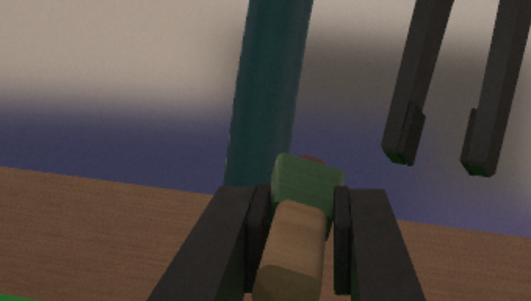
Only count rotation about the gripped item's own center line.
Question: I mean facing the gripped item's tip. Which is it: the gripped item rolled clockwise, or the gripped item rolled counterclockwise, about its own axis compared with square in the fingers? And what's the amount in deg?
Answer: Counterclockwise, 15 deg
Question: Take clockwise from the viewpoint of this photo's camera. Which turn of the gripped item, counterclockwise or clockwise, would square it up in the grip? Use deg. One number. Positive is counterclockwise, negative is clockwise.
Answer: 15
